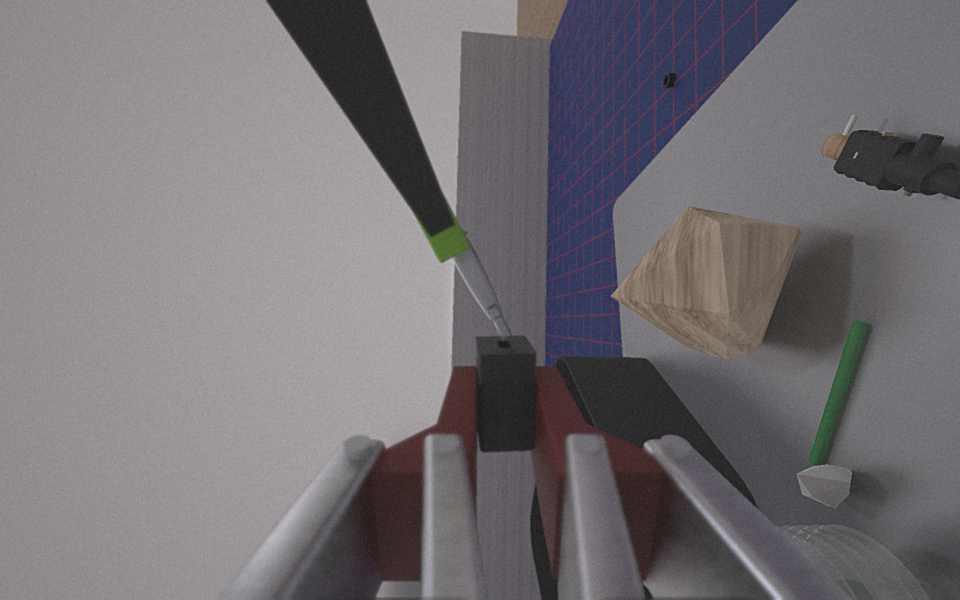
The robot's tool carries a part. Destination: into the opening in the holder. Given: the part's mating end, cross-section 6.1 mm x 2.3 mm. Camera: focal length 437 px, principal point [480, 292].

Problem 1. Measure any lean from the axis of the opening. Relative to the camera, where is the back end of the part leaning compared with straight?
Away from the camera

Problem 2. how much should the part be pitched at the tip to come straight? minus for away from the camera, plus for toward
-18°

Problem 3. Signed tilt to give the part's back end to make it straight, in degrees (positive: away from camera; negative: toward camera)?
-18°

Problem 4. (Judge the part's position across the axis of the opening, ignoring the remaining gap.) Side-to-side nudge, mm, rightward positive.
-0.9 mm

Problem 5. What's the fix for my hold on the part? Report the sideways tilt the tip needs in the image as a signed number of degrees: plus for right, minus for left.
-28°

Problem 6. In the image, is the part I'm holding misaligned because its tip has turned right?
Yes

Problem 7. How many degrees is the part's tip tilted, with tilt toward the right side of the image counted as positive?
28°
